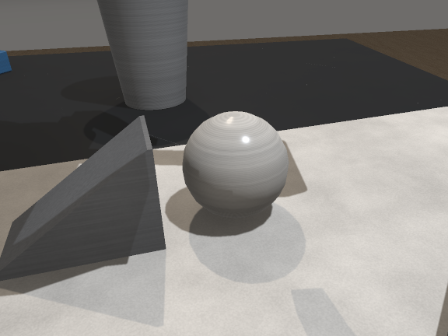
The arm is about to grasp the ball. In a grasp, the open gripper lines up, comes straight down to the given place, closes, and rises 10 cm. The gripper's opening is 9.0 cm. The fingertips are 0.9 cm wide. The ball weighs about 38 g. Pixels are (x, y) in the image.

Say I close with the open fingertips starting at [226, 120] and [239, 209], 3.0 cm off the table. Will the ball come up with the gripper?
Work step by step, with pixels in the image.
Way in: clear.
The fingers overlap it by 2.0 cm from their tips.
Width at the pads: 4.7 cm
Once gripped, the pads press on it about 10° from head-on.
Weight: about 38 g
Center of mass: [235, 165], 0.2 cm horizontally from the middle of where it's gripped
The pads can hold that.
Answer: Yes.
